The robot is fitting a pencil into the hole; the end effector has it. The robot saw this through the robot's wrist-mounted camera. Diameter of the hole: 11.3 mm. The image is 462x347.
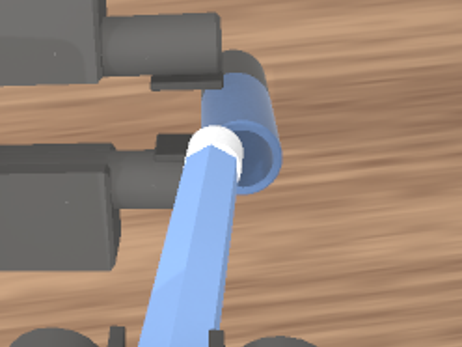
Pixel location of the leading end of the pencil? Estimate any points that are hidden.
(215, 149)
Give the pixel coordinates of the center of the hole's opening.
(242, 158)
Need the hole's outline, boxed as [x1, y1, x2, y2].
[211, 130, 272, 186]
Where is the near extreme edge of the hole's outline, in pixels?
(239, 130)
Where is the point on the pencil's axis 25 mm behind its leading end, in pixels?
(204, 209)
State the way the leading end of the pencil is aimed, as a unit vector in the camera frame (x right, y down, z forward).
[0.20, -0.26, 0.94]
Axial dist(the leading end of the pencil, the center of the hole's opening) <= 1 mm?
yes
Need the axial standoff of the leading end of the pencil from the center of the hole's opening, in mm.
0.5
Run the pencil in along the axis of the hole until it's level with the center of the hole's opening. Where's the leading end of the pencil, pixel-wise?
(215, 148)
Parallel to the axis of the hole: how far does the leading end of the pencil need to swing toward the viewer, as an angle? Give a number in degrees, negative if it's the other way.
-1
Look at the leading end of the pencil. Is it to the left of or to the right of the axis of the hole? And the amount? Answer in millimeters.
4.7 mm left
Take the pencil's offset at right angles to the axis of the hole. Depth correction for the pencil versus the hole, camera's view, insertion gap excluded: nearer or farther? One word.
farther
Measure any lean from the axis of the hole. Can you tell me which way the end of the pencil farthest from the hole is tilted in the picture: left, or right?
Left
